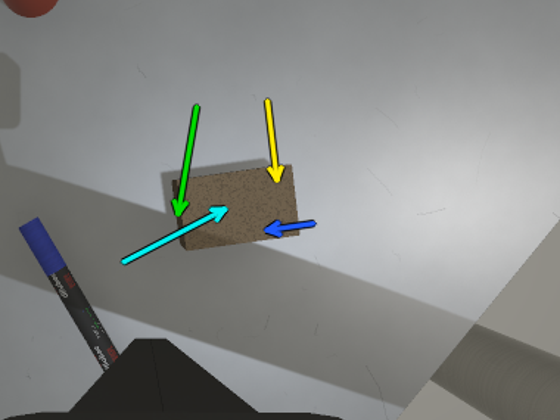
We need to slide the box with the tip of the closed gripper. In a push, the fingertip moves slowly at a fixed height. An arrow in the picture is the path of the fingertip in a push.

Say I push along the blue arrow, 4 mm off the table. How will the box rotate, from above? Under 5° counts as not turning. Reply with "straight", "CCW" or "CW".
CW
